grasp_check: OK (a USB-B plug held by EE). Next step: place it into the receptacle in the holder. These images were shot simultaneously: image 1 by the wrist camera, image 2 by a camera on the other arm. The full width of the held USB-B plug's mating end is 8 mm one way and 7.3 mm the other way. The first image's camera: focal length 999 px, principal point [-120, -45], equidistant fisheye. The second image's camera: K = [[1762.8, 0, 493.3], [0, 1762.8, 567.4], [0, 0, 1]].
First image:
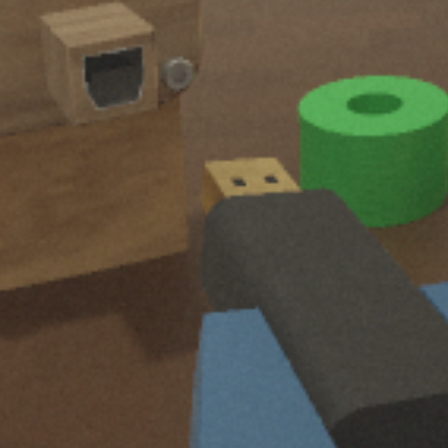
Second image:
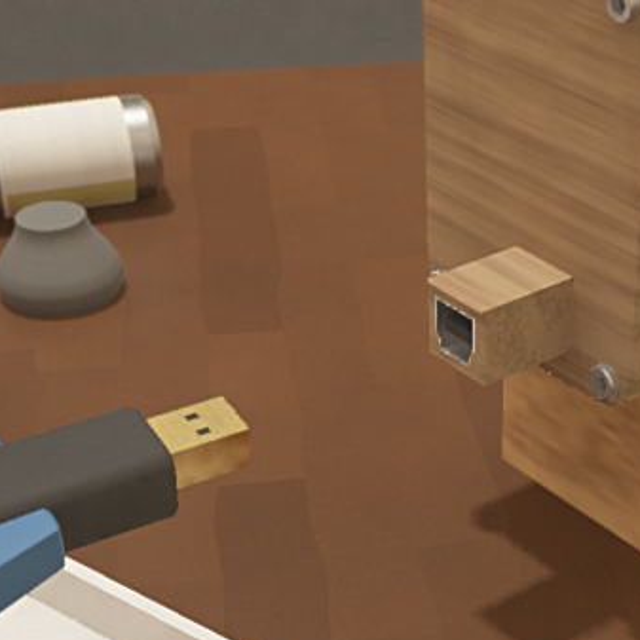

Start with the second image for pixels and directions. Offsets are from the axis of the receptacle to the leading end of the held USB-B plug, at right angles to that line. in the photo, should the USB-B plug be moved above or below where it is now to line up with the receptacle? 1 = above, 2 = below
1
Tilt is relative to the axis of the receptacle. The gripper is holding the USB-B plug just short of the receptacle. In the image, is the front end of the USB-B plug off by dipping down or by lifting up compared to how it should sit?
down
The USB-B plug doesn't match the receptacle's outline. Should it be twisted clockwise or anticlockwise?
anticlockwise
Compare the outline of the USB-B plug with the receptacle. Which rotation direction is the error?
Clockwise
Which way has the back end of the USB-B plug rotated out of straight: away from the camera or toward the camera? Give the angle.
Away from the camera, 5°
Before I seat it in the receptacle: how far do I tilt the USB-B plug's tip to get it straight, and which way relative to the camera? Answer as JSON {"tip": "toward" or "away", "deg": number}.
{"tip": "away", "deg": 5}
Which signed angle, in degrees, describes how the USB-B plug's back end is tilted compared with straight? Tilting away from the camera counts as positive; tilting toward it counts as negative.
+5°
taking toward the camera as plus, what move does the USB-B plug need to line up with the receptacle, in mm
-1 mm
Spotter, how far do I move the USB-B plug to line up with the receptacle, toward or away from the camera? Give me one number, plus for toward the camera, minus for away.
-1 mm
